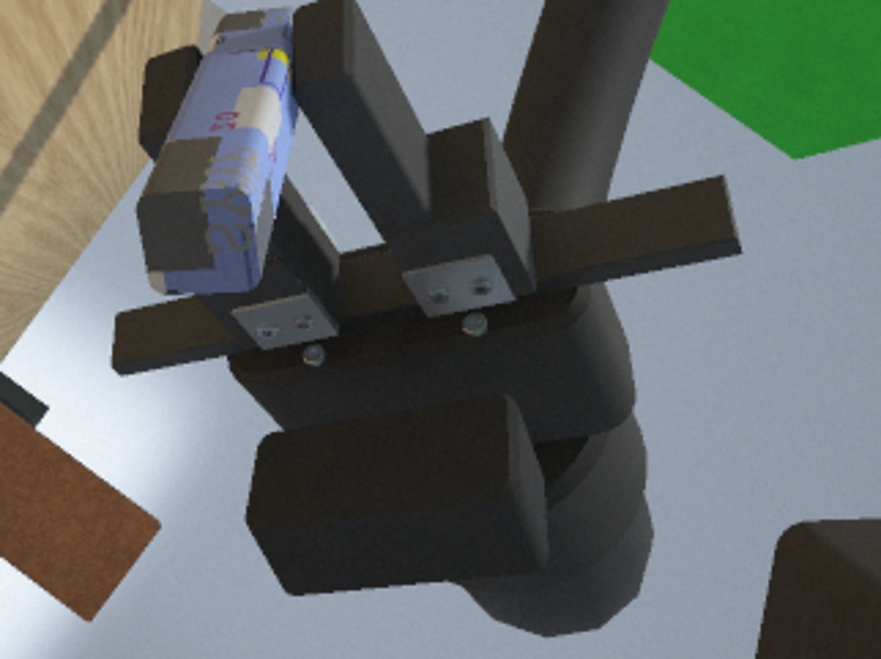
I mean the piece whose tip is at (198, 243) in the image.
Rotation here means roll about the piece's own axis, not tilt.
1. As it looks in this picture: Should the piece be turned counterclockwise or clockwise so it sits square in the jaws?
counterclockwise
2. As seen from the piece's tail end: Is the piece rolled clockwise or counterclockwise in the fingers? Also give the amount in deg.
counterclockwise, 14 degrees
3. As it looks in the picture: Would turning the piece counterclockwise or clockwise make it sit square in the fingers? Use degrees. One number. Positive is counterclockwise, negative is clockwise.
14
